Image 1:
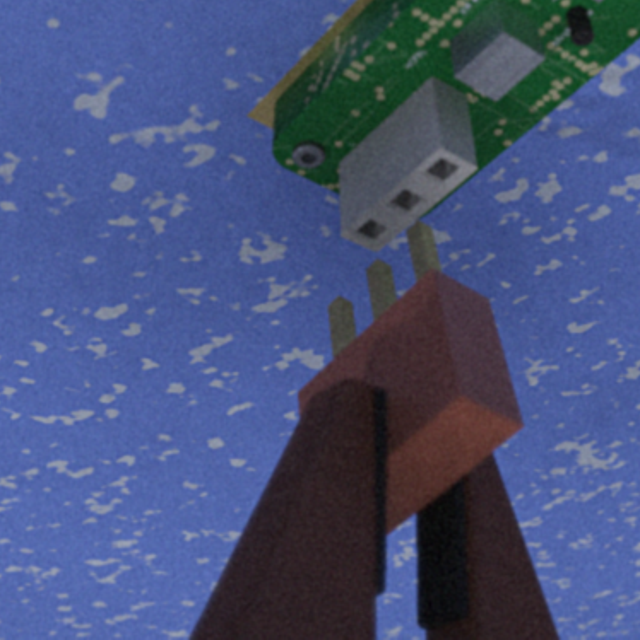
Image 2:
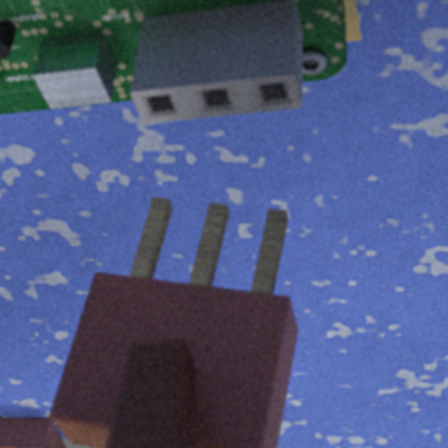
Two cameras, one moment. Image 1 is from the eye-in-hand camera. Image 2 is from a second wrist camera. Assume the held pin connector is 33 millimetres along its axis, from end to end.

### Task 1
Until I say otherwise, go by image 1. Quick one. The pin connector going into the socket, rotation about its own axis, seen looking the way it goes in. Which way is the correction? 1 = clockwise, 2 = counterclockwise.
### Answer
2
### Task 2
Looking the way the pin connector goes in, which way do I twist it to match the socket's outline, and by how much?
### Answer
Counterclockwise, 3.0°
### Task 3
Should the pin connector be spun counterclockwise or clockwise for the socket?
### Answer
Counterclockwise
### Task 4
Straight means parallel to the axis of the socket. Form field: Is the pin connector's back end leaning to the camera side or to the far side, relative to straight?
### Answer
The back end leans 8.9° to the camera side.
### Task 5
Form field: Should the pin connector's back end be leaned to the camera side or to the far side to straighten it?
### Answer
The back end should be leaned 8.9° to the far side.
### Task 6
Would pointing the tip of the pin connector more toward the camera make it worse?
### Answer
No
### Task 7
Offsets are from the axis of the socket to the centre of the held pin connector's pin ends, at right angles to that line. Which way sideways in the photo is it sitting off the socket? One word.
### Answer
left
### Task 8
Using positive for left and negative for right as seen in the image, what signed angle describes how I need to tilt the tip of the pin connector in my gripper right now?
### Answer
-4.7°
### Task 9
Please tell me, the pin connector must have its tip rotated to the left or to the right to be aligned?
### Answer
To the right.
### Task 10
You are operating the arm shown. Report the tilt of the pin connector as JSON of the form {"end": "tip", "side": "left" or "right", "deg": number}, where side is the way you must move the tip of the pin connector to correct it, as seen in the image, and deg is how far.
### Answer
{"end": "tip", "side": "right", "deg": 4.7}
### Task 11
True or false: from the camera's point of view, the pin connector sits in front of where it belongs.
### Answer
True
